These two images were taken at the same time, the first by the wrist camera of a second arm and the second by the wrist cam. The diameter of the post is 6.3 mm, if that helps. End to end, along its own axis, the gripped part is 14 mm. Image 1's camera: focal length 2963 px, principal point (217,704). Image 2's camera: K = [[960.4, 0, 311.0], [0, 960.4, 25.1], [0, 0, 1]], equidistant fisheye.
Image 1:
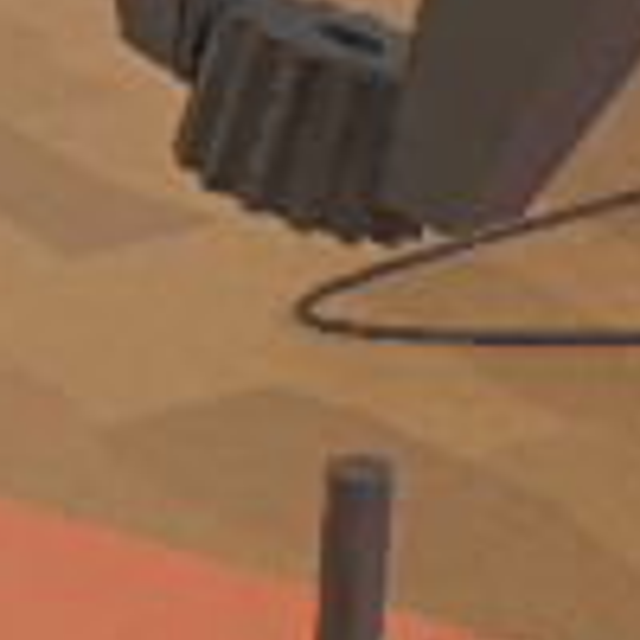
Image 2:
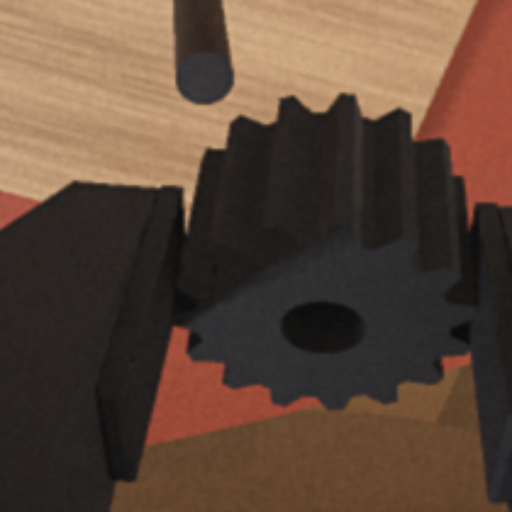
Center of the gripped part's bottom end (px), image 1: (298,191)
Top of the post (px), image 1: (359,467)
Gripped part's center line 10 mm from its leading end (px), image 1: (334,84)
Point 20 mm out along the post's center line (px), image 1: (374,253)
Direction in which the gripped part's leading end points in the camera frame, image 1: [-0.30, 0.84, 0.44]
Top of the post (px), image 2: (204,79)
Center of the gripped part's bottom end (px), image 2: (330,198)
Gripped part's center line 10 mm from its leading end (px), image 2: (325,286)
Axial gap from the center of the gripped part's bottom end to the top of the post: 23 mm
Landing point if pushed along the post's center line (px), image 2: (295,78)
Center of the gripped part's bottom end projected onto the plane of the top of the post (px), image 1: (284,434)

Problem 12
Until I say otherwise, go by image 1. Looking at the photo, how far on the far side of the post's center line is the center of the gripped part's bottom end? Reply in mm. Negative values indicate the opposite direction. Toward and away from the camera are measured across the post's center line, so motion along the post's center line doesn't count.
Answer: 7

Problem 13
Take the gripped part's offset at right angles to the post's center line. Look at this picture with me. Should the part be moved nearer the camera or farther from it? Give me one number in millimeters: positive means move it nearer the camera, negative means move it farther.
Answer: +7 mm

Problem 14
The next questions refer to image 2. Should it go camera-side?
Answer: Yes.

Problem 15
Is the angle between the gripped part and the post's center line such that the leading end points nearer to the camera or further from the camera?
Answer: Nearer
